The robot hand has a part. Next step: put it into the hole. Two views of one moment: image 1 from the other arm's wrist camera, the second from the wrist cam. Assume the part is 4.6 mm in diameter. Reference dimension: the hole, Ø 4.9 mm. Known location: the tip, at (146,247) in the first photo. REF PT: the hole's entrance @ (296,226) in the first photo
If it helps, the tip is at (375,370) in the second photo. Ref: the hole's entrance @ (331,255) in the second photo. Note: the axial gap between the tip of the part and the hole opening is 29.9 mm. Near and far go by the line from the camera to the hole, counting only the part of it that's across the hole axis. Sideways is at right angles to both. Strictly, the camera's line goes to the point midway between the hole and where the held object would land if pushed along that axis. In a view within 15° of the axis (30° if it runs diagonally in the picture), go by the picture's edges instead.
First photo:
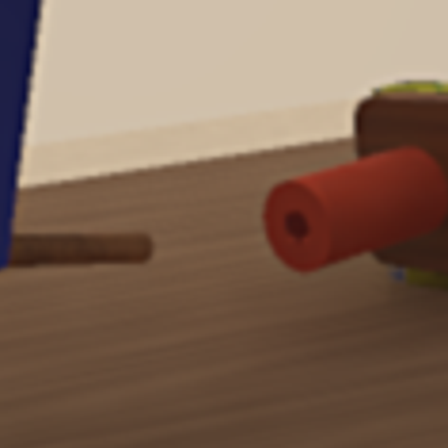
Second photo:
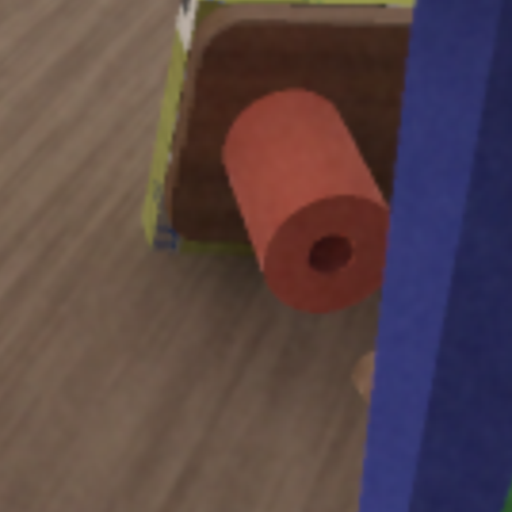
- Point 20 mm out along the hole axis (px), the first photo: (207,254)
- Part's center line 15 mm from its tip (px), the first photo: (67,249)
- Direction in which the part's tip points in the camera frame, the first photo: [0.77, 0.12, 0.63]
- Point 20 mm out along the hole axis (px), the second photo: (370,346)
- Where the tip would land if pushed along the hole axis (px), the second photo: (314,231)
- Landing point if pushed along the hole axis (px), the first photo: (282,206)
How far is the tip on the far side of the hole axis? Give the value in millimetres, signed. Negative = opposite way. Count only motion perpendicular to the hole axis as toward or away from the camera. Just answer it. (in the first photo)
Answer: 1.6
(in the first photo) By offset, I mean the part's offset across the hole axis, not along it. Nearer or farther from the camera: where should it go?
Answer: nearer
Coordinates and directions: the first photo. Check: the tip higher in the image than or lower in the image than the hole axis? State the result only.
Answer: Higher
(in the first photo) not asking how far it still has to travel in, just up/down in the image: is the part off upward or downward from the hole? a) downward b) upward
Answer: b
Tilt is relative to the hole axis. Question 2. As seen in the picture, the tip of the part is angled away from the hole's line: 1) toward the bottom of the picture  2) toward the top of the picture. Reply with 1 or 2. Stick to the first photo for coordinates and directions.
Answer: 1
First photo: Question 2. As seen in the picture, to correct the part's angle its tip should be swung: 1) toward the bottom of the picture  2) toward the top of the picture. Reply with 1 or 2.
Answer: 2
